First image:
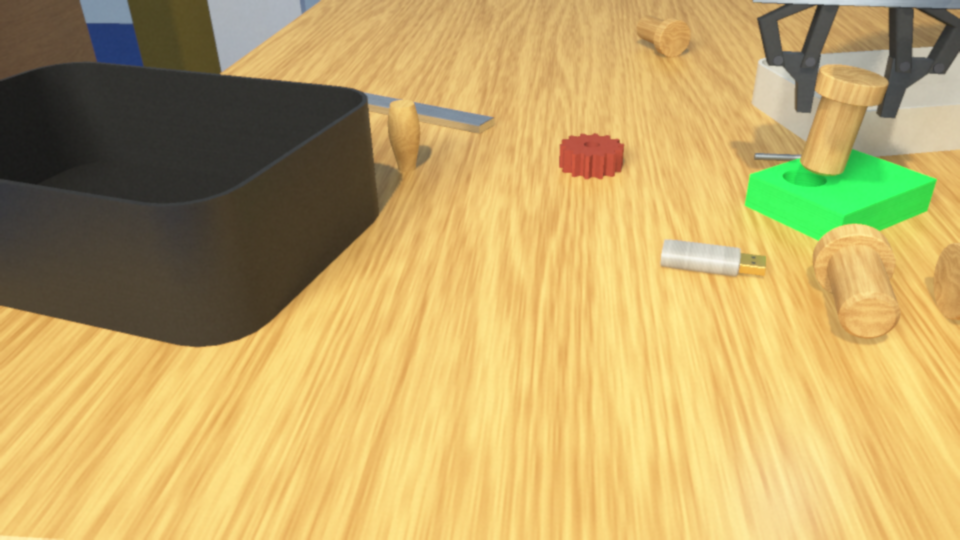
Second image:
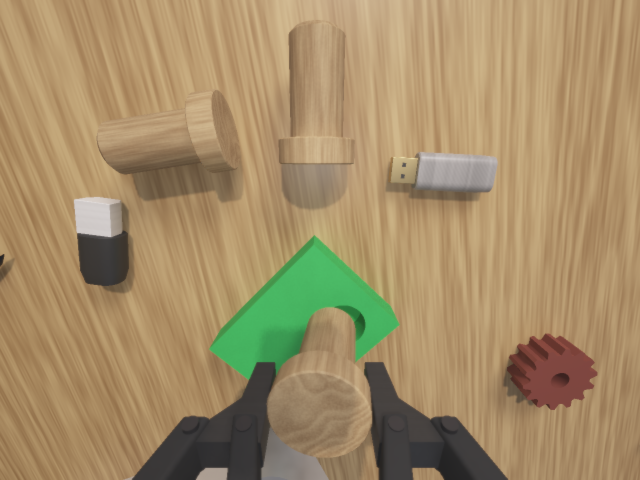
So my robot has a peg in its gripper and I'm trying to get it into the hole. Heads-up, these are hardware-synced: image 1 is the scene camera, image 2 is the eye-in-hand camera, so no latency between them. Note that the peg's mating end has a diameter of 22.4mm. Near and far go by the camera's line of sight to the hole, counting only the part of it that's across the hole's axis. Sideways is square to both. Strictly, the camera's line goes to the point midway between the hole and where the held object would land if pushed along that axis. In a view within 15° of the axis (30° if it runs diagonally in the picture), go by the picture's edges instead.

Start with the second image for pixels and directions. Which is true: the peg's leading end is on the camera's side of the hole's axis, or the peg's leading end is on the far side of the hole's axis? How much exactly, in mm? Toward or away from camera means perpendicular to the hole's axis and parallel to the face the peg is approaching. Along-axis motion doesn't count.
4.9 mm to the camera's side

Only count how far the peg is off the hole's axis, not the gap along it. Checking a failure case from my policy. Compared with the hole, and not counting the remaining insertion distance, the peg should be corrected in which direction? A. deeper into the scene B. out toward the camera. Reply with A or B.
A

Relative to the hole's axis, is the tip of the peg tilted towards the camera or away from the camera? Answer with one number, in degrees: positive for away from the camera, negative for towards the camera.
1

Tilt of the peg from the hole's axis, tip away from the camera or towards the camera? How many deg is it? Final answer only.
1° away

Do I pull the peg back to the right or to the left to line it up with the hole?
right

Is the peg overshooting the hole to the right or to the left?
left

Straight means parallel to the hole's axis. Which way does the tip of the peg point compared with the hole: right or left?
Right
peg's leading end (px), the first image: [820, 168]
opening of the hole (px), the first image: [804, 178]
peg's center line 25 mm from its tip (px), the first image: [836, 123]
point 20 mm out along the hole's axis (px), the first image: [811, 143]
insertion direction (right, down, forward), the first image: [0.01, 0.86, 0.51]
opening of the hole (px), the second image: [342, 325]
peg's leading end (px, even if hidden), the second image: [331, 326]
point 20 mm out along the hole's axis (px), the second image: [346, 350]
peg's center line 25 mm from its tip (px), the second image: [326, 361]
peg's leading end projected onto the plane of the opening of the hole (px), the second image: [330, 317]
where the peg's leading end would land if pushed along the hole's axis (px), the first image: [817, 182]
